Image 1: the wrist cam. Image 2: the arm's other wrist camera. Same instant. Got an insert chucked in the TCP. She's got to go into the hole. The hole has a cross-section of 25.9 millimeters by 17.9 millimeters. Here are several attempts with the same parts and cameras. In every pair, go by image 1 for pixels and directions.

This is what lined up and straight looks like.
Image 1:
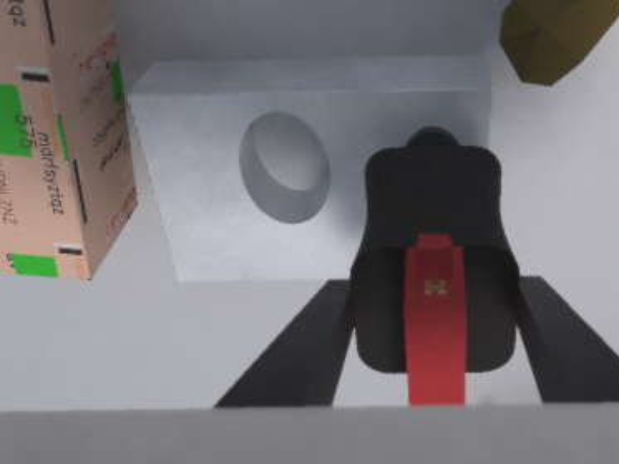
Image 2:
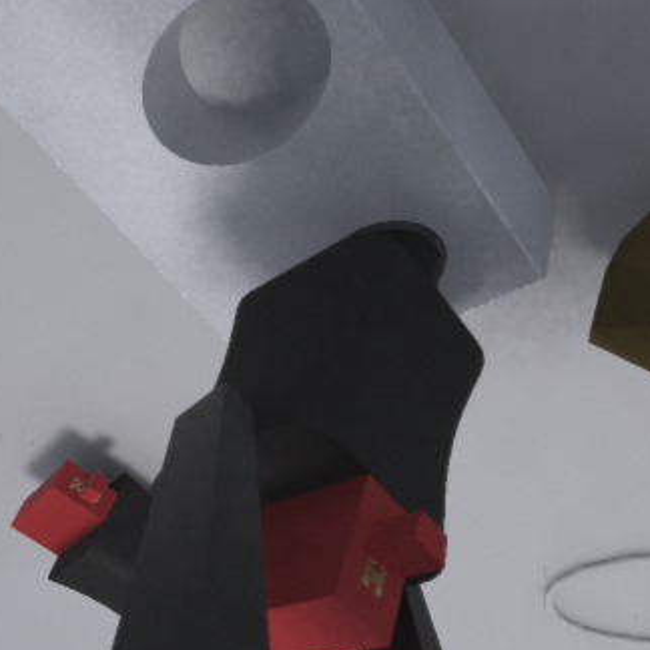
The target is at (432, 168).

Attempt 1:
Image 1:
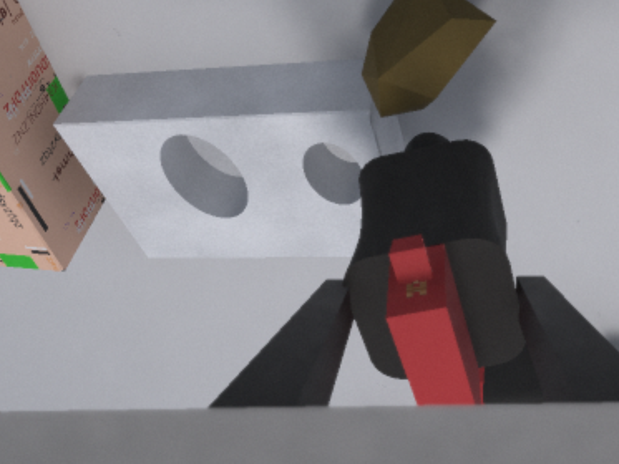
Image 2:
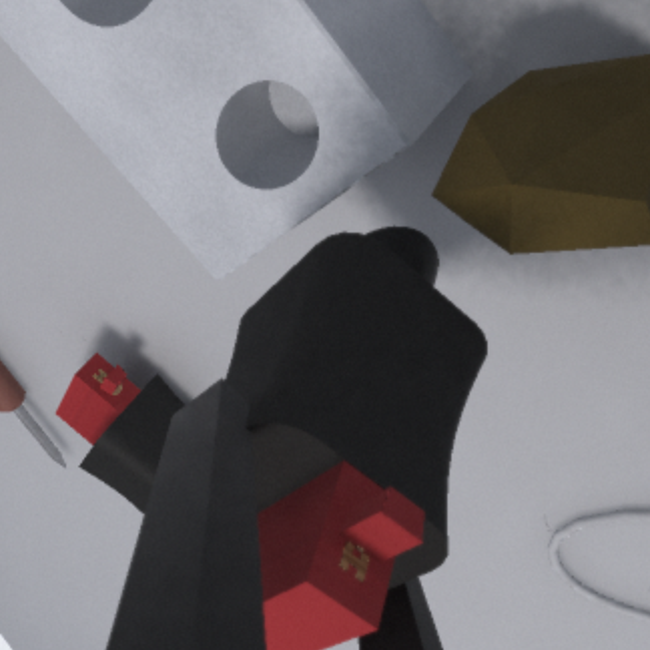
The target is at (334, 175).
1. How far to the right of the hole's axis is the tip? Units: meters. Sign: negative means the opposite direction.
0.0273

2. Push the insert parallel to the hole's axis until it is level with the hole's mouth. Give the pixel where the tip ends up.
(435, 160)

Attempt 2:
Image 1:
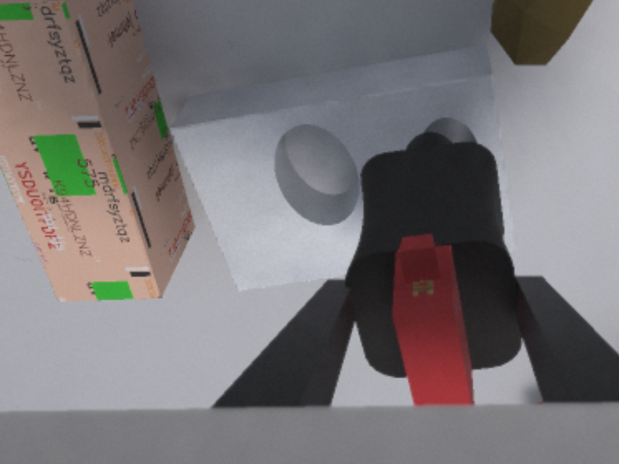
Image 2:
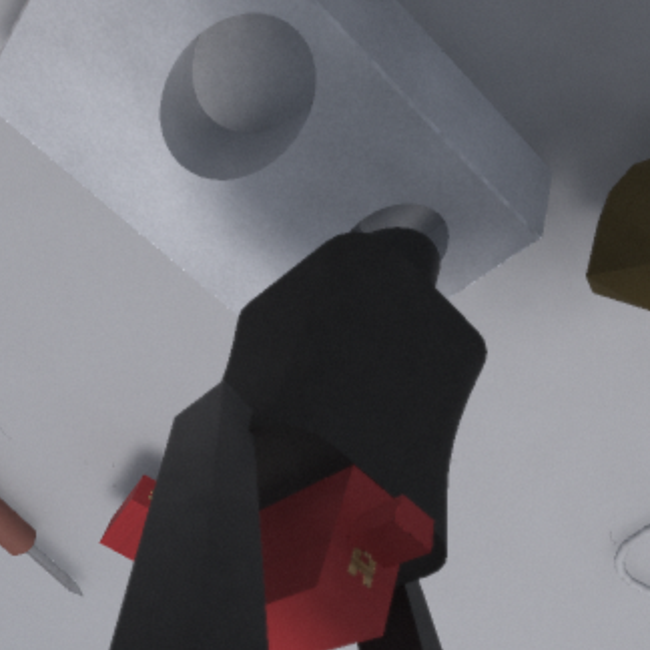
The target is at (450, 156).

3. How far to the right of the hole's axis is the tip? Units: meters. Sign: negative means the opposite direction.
-0.0049

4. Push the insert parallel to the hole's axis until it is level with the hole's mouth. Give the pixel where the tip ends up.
(433, 141)
